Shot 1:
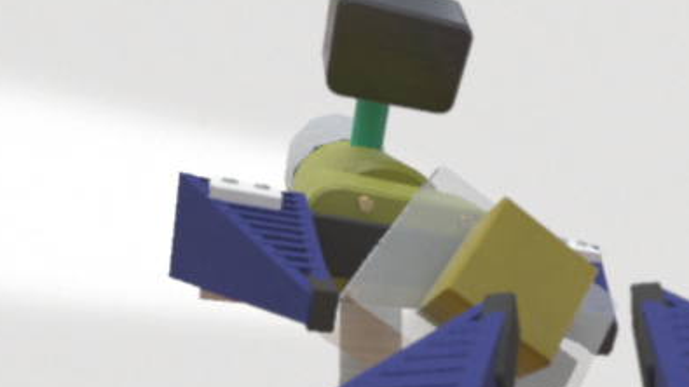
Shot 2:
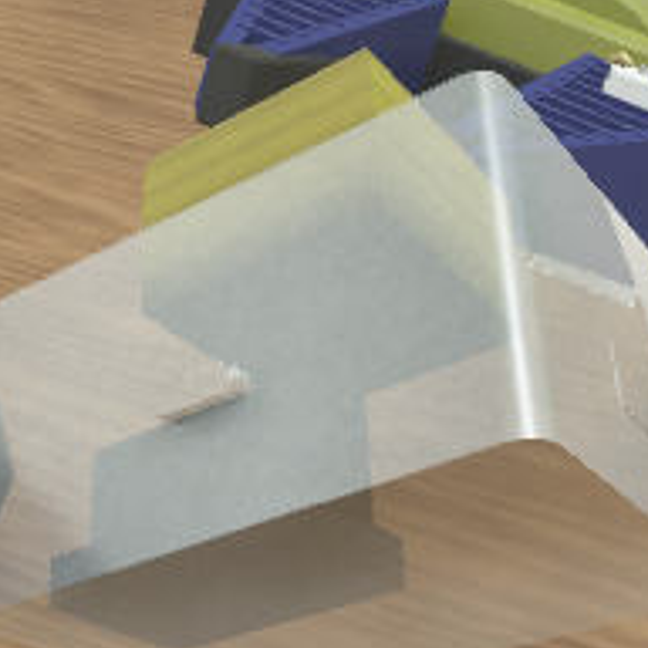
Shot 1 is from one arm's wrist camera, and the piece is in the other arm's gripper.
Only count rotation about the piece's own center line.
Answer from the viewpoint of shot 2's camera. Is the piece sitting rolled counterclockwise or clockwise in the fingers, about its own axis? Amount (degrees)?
counterclockwise, 30.9°
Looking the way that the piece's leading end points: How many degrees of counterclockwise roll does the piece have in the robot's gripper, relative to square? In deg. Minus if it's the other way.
30.9
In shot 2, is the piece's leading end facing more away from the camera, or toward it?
away
